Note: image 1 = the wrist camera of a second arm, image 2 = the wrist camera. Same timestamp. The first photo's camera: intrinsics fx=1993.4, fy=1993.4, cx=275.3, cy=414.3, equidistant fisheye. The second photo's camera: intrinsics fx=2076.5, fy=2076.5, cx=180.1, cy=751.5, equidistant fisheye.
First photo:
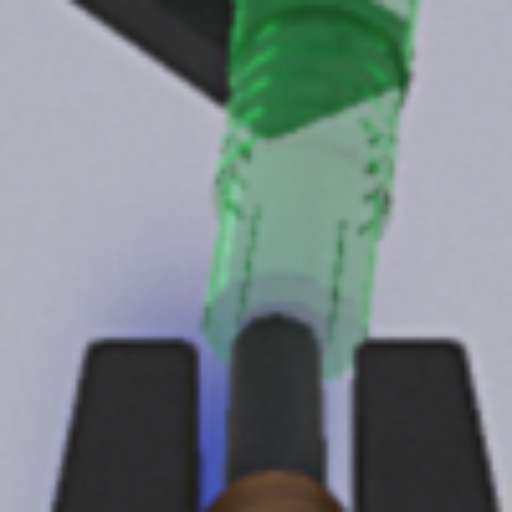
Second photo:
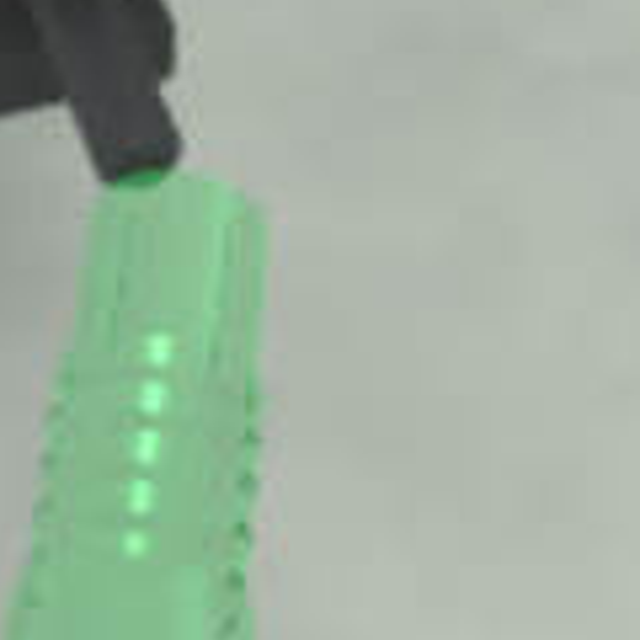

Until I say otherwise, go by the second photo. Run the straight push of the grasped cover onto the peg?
No. Swing the grasped cover's back end 24° right, pivoting on its leading end. Move the grasped cover 0.8 mm left and 0.9 mm toward the camera. Then push it straight on.

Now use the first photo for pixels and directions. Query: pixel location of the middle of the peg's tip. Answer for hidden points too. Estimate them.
(275,349)

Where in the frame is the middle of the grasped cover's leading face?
(284,334)

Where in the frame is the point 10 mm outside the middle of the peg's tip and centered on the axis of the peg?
(275,295)

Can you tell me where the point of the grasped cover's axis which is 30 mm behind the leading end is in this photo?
(318,76)

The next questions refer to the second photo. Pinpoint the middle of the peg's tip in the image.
(143,168)

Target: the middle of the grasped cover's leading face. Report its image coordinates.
(179,222)

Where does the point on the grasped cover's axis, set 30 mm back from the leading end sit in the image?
(132,608)

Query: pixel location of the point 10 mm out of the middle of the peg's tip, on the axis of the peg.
(187,270)

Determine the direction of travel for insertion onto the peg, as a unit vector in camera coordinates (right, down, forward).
[-0.30, -0.85, 0.43]

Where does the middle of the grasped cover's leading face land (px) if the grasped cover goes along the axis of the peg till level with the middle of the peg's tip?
(158,171)

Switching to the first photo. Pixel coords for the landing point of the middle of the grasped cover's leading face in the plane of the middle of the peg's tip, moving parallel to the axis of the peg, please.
(285,362)

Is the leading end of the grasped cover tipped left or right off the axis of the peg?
left
